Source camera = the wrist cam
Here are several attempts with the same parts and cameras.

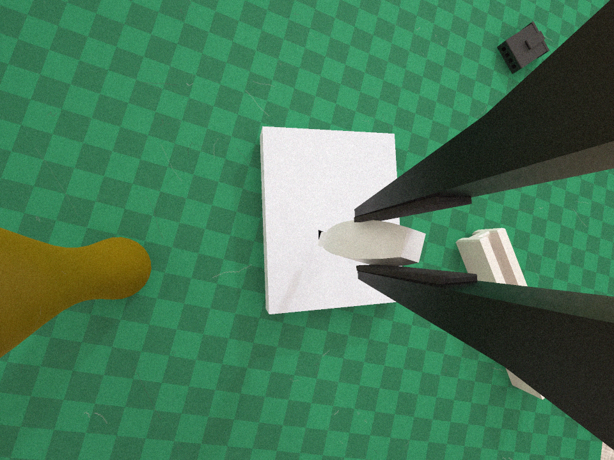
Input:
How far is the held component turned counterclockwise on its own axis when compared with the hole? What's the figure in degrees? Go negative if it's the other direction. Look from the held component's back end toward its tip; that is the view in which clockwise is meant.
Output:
-18

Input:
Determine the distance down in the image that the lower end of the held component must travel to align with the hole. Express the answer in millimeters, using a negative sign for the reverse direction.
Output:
-1.1
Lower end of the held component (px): (321, 239)

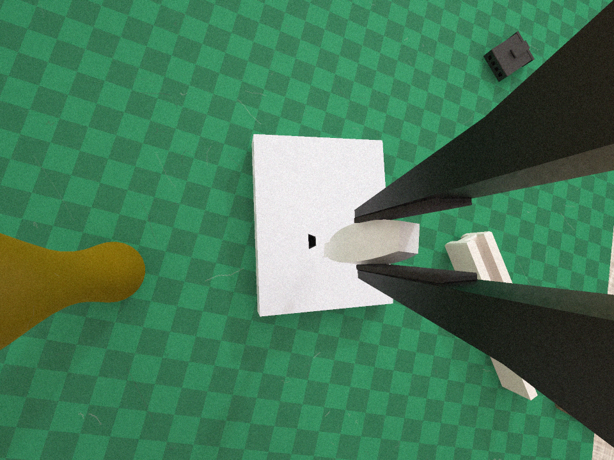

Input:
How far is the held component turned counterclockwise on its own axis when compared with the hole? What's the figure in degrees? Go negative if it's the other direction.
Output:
-10

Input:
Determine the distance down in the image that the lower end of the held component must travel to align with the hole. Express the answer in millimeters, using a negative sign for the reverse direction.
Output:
-5.0
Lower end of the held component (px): (326, 250)
